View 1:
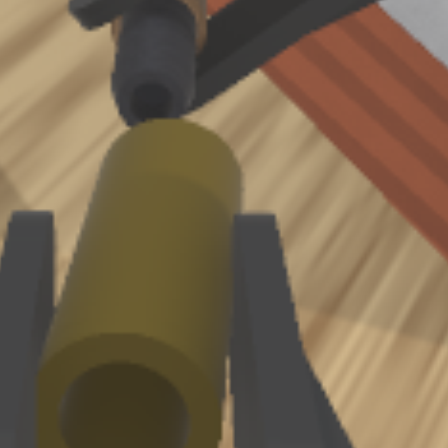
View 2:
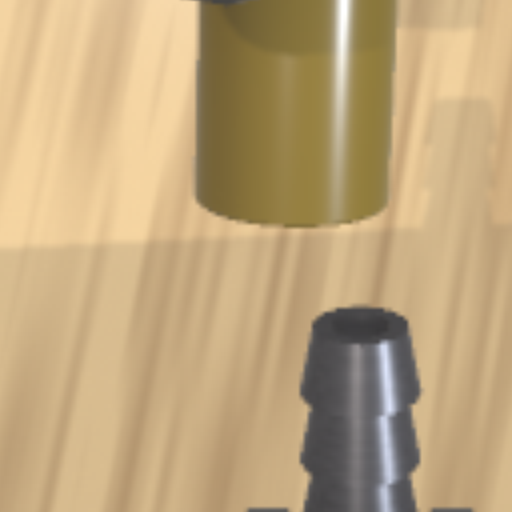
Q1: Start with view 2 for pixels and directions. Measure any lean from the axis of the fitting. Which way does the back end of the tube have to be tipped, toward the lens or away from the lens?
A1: Toward the lens
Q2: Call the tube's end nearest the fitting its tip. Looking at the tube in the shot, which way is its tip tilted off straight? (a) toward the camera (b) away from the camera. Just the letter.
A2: a
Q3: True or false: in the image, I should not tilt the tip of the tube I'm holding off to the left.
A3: True
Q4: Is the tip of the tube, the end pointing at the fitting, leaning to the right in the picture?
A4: No
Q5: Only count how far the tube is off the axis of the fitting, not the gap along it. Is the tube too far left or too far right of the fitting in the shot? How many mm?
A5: Left, 5.1 mm
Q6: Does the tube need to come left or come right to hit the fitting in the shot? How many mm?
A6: Right, 5.1 mm
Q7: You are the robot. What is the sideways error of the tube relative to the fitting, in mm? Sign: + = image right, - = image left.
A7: -5.1 mm
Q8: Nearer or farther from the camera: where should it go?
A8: nearer
